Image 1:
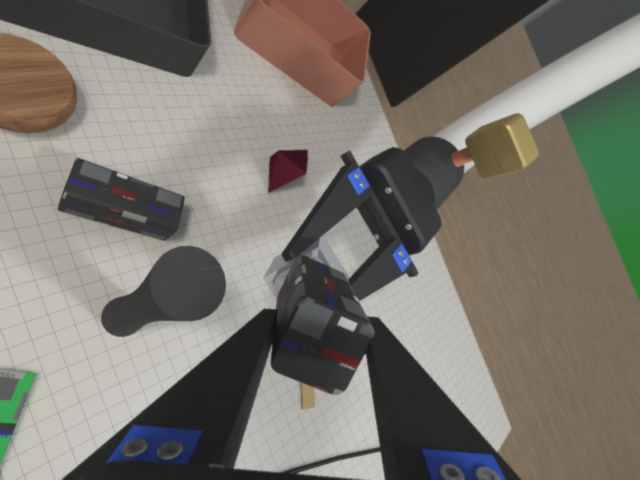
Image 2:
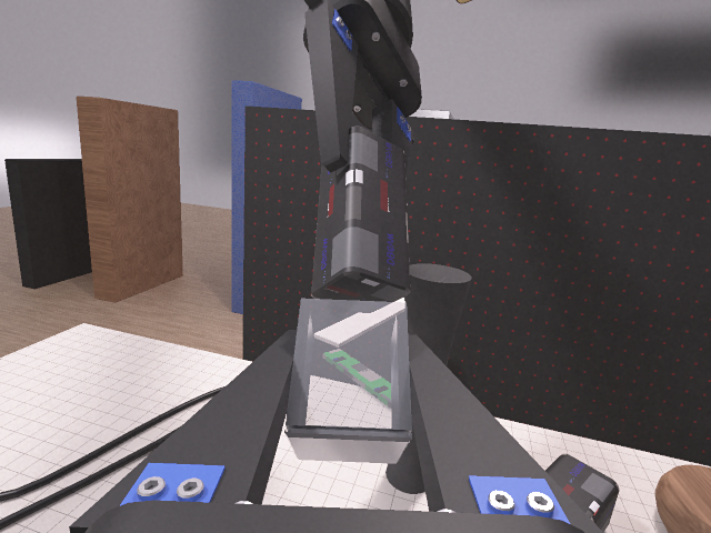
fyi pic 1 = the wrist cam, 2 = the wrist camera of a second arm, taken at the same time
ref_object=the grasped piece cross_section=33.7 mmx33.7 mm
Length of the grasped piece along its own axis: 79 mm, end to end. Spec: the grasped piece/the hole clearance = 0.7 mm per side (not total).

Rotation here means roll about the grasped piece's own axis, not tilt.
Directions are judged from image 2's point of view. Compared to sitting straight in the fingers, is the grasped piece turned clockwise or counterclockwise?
Counterclockwise

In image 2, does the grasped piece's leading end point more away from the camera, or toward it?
Toward

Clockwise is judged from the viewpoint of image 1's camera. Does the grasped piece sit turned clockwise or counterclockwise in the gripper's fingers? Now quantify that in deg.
Clockwise, 22 deg

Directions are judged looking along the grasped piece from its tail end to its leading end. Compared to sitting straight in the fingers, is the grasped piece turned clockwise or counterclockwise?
Clockwise

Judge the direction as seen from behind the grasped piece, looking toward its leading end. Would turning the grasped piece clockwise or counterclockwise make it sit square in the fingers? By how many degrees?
Counterclockwise, 22 deg
